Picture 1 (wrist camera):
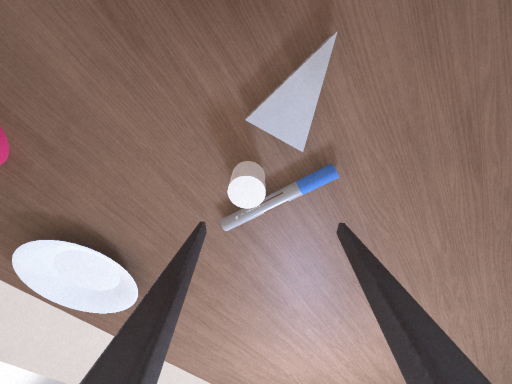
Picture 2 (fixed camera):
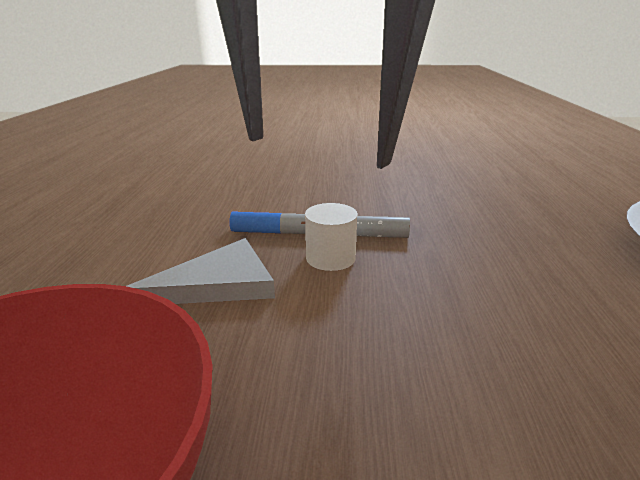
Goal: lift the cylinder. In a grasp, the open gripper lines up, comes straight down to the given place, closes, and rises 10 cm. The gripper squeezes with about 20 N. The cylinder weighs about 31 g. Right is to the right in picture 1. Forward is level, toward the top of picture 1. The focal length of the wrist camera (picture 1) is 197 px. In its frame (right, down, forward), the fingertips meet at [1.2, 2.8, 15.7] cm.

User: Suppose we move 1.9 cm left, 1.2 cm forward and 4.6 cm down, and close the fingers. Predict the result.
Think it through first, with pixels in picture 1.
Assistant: Open fingertips: [195, 186] and [304, 186]
Their height above the table: 2.6 cm
Way in: clear.
The fingers overlap it by 0.9 cm from their tips.
Width at the pads: 3.5 cm
Once gripped, the pads press on it head-on.
Weight: about 31 g
Center of mass: [247, 184], 0.2 cm horizontally from the middle of where it's gripped
The pads can hold that.
Answer: It's held firmly, and lifts cleanly.
